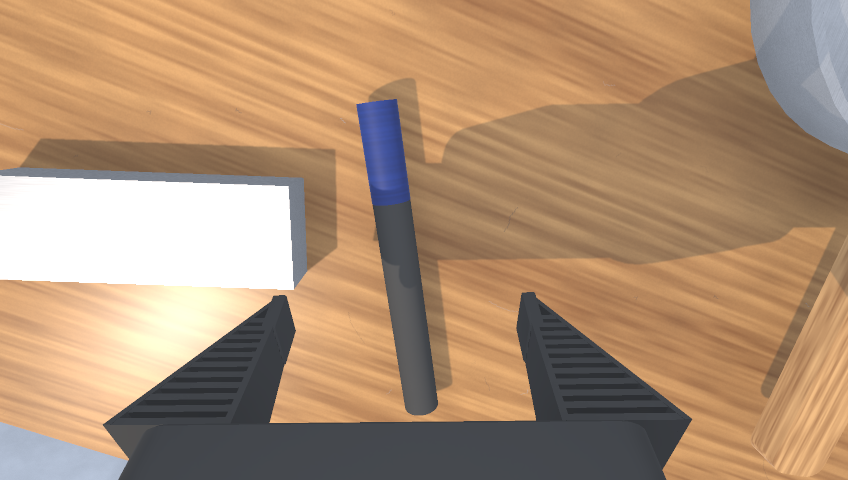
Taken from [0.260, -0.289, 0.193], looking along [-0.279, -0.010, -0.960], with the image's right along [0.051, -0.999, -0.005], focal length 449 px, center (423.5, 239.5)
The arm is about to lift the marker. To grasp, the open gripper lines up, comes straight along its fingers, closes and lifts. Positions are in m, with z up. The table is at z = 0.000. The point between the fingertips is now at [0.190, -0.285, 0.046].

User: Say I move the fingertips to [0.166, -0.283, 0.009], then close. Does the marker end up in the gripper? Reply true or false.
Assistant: true

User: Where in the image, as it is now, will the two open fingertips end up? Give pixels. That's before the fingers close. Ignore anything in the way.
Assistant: [311, 326] and [491, 324]
